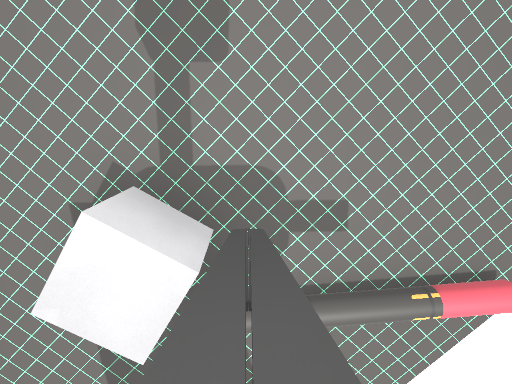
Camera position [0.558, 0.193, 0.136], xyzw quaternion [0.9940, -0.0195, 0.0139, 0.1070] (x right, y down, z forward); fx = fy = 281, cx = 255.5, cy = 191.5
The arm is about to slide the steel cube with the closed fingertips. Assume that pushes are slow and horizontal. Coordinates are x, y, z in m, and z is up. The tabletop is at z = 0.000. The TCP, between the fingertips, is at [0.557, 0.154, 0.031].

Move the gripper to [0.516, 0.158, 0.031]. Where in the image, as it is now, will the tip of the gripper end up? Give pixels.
[140, 228]

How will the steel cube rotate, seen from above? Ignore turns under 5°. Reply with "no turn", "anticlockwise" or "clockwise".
anticlockwise

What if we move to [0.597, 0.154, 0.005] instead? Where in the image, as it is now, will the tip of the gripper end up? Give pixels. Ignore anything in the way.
[329, 210]

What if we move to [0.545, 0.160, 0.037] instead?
[214, 225]

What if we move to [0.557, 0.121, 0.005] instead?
[250, 276]

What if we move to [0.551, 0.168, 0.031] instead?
[231, 199]
